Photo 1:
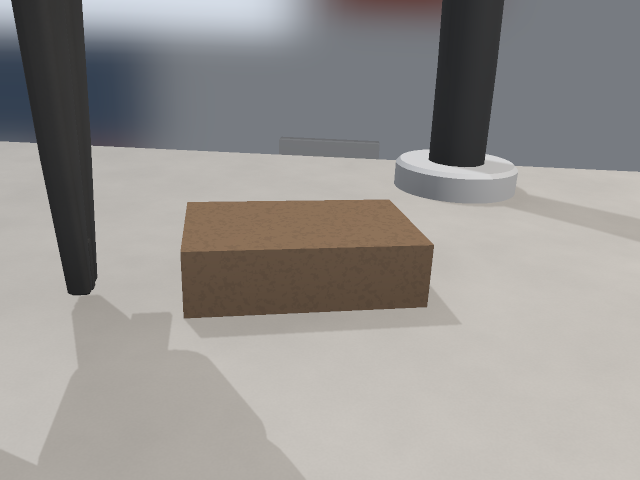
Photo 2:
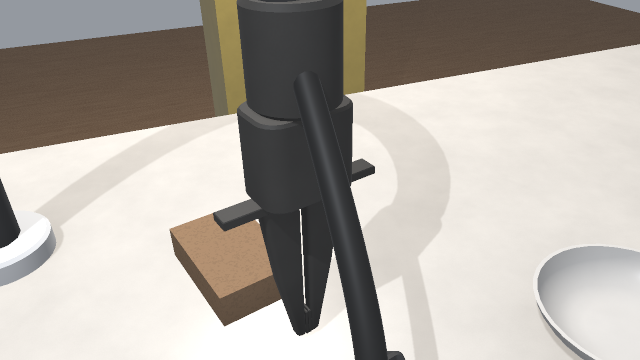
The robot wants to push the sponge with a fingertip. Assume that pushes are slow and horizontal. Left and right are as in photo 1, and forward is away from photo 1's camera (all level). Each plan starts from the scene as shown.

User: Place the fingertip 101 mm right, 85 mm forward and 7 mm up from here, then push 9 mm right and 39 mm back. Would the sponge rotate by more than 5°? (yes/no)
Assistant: yes

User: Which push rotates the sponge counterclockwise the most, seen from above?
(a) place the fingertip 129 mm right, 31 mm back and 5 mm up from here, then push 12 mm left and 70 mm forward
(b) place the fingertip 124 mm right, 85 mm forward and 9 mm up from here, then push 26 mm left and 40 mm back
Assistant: (a)

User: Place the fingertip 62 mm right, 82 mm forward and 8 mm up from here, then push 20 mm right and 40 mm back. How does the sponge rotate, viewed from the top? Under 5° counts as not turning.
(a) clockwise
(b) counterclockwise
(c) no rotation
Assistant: c

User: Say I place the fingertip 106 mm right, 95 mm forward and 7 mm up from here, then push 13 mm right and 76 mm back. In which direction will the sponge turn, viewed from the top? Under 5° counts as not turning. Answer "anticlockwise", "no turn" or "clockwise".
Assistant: clockwise

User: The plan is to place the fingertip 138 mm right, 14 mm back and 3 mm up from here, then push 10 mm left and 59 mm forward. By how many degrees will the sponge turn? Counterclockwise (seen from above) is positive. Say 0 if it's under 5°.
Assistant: 39

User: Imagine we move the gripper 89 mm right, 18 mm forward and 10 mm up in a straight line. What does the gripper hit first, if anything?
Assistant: The sponge

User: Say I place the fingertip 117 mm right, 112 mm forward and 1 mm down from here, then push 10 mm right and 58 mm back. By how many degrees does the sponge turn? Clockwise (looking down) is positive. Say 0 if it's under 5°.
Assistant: 19

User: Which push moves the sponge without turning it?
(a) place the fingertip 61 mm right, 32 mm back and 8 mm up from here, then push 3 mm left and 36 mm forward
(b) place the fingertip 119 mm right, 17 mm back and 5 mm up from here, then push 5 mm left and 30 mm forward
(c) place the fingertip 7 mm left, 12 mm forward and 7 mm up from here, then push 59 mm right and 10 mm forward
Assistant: (c)
